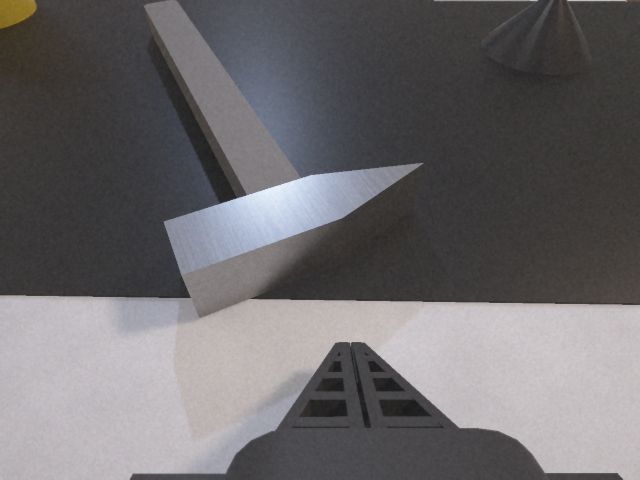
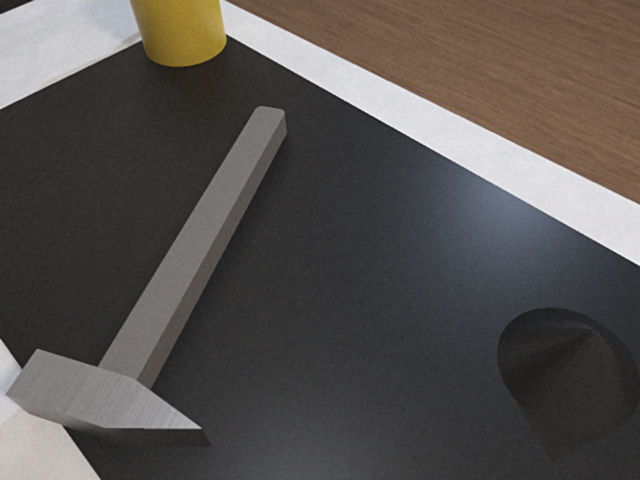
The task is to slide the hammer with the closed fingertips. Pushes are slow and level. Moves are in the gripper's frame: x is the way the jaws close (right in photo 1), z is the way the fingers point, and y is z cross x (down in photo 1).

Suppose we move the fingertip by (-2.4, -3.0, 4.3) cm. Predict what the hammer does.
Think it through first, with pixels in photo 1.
The push goes from (349, 351) to (287, 236).
In photo 1, it goes mostly up.
The center of mass is at (272, 206). Projected to the push's height, it's at (273, 211).
The push's line passes through the center of mass.
Pushing up, through the center of mass, slides it with almost no turn.
Answer: It slides along with almost no turn.
